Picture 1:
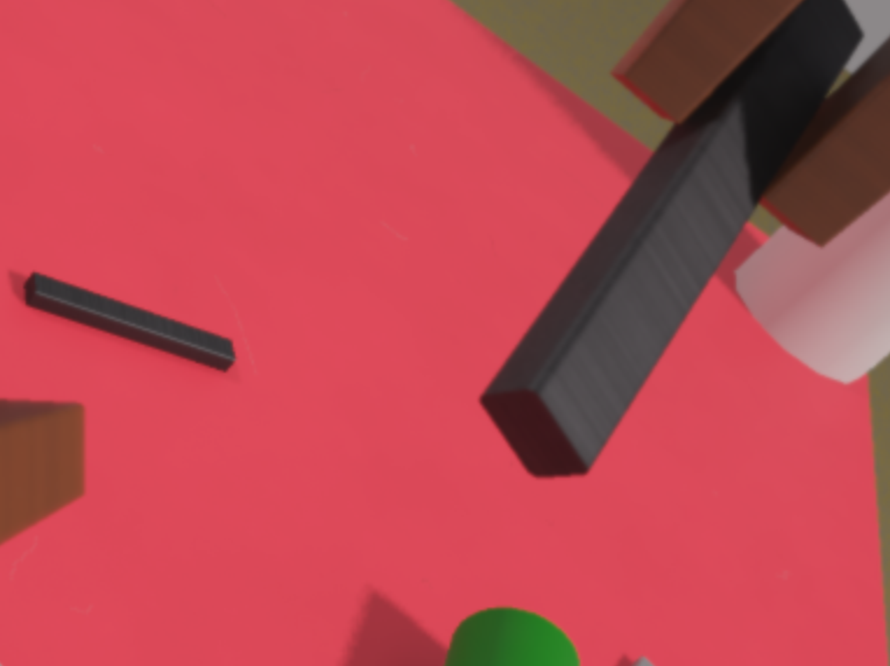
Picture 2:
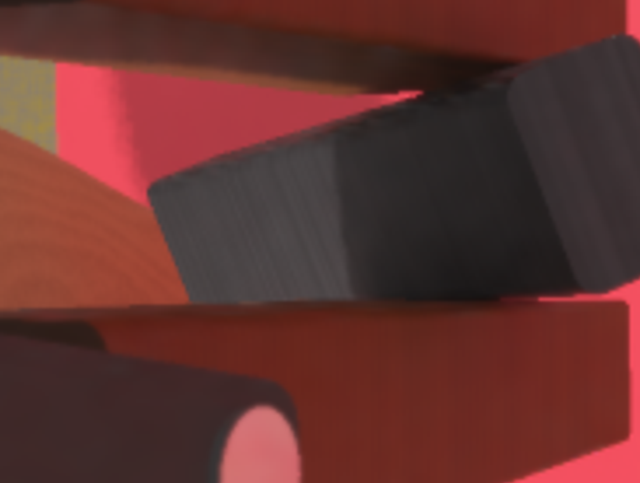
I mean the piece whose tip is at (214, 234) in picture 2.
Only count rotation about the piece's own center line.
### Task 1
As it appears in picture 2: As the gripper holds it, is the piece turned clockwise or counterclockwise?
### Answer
counterclockwise
